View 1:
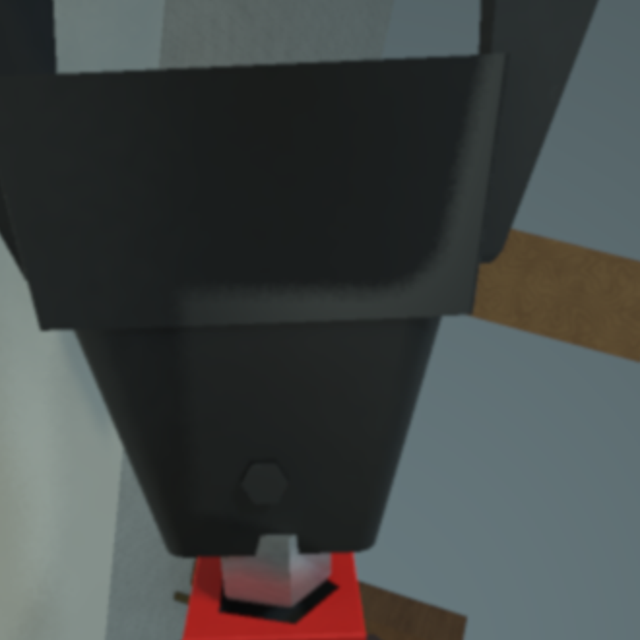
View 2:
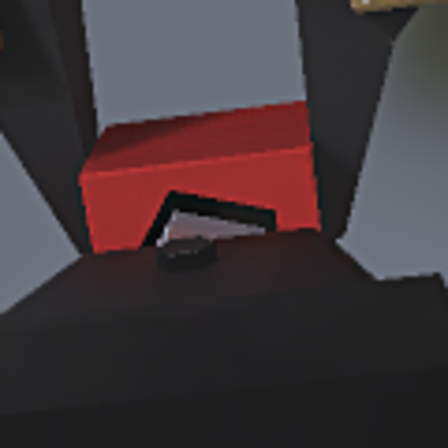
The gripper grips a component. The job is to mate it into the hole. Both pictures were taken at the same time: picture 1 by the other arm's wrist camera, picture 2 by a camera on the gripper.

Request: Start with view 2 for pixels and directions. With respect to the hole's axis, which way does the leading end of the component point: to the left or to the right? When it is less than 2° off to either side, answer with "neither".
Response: neither
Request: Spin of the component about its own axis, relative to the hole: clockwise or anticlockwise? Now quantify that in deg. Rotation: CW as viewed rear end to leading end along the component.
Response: 0°
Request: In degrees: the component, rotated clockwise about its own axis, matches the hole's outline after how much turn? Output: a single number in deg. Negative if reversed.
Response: 0
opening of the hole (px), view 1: [274, 589]
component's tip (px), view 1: [273, 579]
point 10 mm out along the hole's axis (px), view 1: [270, 525]
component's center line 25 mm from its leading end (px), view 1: [263, 397]
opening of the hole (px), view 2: [210, 269]
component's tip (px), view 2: [209, 277]
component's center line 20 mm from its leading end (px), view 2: [198, 346]
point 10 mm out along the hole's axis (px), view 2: [205, 301]
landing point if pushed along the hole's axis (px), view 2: [210, 272]
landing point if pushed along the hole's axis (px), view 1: [274, 587]
